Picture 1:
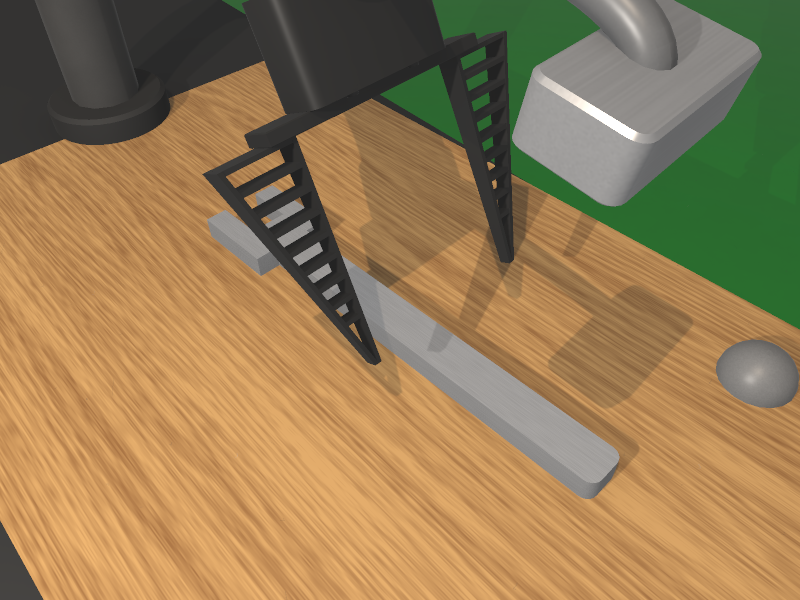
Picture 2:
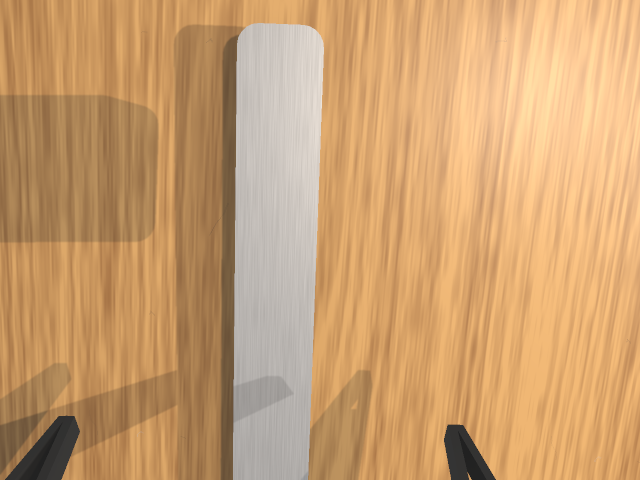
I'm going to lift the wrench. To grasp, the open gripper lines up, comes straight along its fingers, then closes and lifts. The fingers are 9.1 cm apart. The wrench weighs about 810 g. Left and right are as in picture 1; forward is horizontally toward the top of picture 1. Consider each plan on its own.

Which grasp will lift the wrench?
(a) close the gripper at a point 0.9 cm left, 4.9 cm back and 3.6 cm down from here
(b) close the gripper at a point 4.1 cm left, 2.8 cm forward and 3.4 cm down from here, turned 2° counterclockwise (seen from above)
(b)

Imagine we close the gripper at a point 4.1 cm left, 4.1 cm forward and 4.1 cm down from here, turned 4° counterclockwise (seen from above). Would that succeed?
Yes

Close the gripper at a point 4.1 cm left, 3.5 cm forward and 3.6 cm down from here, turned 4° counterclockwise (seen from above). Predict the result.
It's held firmly, and lifts cleanly.

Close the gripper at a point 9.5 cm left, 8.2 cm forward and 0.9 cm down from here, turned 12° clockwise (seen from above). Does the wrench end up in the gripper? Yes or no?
No

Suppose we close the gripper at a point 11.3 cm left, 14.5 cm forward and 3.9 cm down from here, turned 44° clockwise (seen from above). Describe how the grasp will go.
It slips out as the fingers close.

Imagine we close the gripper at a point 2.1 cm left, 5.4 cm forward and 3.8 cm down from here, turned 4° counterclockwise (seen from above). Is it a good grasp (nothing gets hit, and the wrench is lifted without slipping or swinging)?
Yes.
